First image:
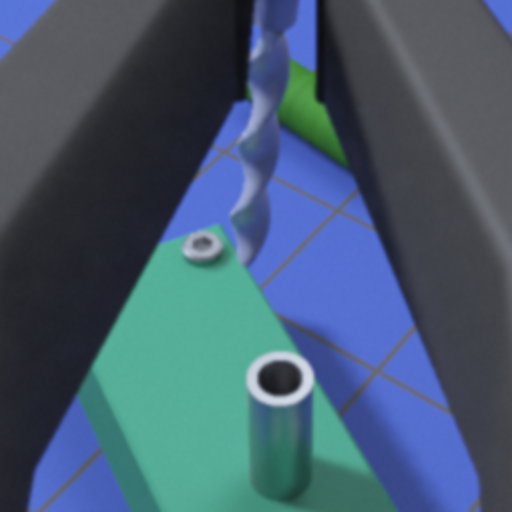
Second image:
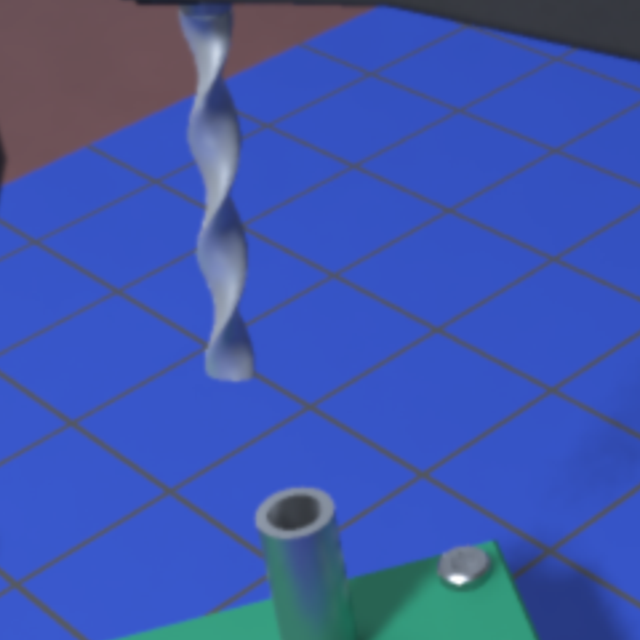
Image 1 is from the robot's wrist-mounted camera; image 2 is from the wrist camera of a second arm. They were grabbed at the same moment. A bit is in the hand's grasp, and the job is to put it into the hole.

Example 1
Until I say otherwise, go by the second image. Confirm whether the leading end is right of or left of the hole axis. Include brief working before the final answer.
Leading end at (230, 374), hole at (294, 512)
Gap along the axis ≈ 22.2 mm
Pushed straight in, it lands at (264, 535)
Its miss has a component of 34.5 px left
Scale that way ≈ 8.93 px/mm
Offset = 34.5 / 8.93 = 3.9 mm
Answer: Left
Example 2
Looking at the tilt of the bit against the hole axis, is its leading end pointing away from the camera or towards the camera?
Towards
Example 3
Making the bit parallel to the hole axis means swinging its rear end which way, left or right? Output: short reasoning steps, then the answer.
Leading end at (230, 374)
30 mm back along its center line: (213, 118)
If it were straight, that would be at (179, 129)
The difference has a component of 35.3 px right
At about 10.07 px/mm, that's 35.3 / 10.07 = 3.5 mm
Its rear end leans asin(3.5 / 30) = 7° that way, so its leading end points left
Answer: Left
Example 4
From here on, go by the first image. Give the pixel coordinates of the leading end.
(246, 250)
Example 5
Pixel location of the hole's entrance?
(280, 378)
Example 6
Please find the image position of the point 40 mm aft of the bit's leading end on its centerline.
(272, 28)
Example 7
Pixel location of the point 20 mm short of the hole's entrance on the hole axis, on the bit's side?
(279, 276)
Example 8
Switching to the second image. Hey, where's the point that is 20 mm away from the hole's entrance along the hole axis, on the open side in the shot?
(266, 368)
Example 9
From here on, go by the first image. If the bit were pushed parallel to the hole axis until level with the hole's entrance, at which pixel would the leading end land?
(249, 364)
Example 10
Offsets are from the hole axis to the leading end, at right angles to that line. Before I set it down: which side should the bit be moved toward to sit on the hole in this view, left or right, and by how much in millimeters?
Right, 4.2 millimeters
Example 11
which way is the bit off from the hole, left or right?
left
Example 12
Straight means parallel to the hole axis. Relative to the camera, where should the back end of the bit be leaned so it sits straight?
Away from the camera
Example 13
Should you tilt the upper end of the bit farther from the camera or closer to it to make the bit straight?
farther
